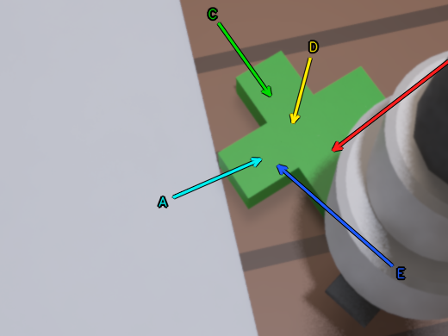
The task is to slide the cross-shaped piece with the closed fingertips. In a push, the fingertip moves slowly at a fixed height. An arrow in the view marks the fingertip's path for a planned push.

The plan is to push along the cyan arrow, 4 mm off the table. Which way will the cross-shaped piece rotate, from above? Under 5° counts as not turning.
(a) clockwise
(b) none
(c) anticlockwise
b
